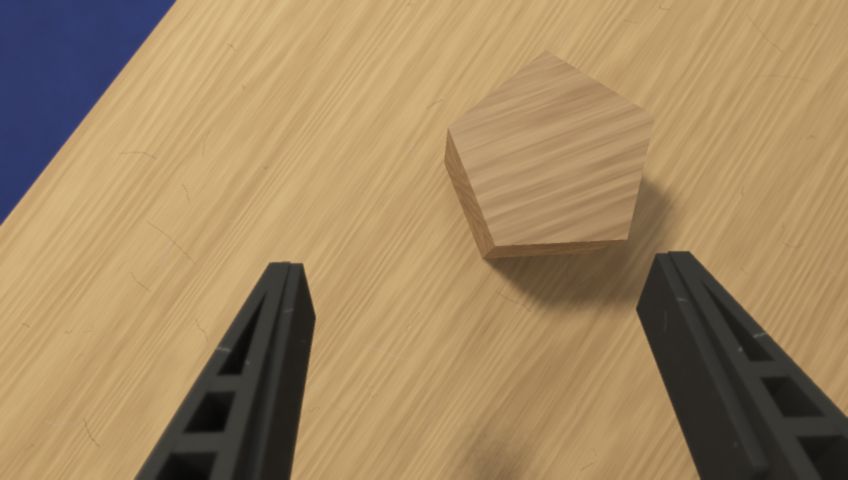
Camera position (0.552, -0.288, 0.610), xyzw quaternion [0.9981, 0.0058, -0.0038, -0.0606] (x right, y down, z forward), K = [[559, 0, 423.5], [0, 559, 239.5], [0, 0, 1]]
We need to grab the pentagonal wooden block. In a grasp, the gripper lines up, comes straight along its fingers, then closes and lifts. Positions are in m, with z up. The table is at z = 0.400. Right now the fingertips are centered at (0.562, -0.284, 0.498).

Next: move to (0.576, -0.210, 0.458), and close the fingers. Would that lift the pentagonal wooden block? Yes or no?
No
